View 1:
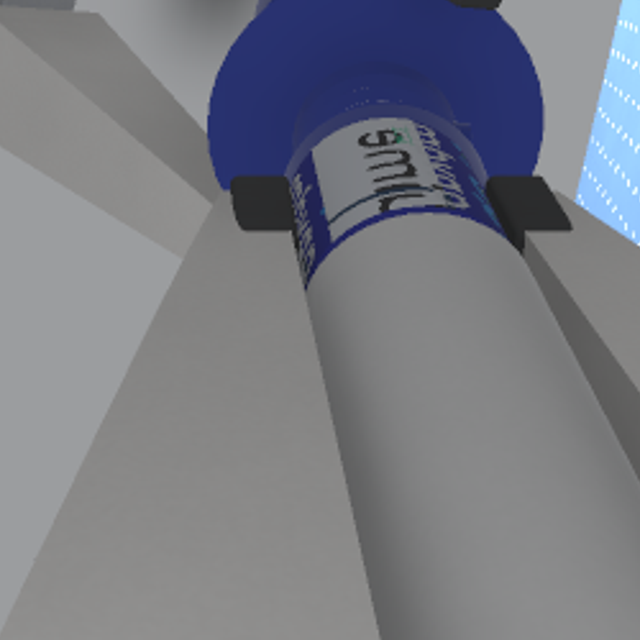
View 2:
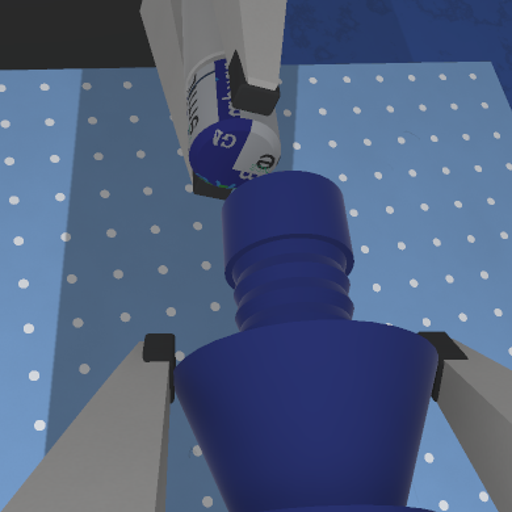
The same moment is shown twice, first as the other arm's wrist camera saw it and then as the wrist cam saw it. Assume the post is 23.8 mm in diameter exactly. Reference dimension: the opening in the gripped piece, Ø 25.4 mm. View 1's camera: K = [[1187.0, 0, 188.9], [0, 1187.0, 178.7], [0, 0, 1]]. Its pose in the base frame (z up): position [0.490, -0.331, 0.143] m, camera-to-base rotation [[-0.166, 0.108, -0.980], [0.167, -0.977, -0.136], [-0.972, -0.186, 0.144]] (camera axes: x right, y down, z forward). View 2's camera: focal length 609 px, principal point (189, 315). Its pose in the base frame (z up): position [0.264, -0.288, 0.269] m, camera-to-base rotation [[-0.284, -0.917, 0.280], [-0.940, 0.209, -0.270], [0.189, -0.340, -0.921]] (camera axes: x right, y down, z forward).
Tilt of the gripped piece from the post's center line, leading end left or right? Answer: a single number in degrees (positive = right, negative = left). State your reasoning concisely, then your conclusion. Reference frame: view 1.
Leading end at (392, 255)
50 mm back along its center line: (372, 123)
If it were straight, that would be at (348, 117)
The difference has a component of 20.4 px right
At about 5.73 px/mm, that's 20.4 / 5.73 = 3.6 mm
Its back end leans asin(3.6 / 50) = 4° that way, so its leading end points left
=> -4
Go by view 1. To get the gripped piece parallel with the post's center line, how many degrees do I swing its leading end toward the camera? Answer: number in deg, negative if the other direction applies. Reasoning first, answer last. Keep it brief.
Leading end at (392, 255)
50 mm back along its center line: (372, 123)
If it were straight, that would be at (348, 117)
The difference has a component of 13.0 px away from the camera
At about 5.17 px/mm, that's 13.0 / 5.17 = 2.5 mm
Its back end leans asin(2.5 / 50) = 3° that way, so its leading end points toward the camera
=> -3
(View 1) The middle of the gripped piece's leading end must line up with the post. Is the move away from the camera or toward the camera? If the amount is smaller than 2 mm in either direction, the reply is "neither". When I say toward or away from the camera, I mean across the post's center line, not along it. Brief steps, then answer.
View 1: leading end at (392, 255), post at (379, 198)
View 2: leading end at (281, 210), post at (235, 160)
Let g be the gap along the axis, d the offset away from view 1's camera, and s the offset to the right in view 1
s ≈ -0.7 mm
In view 1 it looks -8.0 mm out along the axis: 0.47 g - 0.88 d = -8.0
In view 2 it looks 13.6 mm out along the axis: 0.69 g + 0.5 d + 0.52 s = 13.6
Solving: g = 9.8 mm, d = 14.3 mm
=> toward
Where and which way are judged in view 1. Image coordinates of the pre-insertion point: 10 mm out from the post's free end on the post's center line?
(368, 165)
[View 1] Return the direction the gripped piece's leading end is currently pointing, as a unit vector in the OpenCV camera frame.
[-0.08, 0.41, -0.91]
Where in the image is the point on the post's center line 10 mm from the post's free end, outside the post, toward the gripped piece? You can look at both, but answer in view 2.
(238, 189)
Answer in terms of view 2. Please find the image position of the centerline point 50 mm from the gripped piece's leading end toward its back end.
(302, 393)
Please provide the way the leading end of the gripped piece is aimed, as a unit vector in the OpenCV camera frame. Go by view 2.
[-0.02, -0.89, 0.46]
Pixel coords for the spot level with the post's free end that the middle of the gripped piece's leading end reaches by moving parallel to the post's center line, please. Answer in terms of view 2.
(277, 182)
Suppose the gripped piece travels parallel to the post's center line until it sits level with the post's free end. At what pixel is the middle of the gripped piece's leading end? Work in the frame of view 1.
(403, 292)
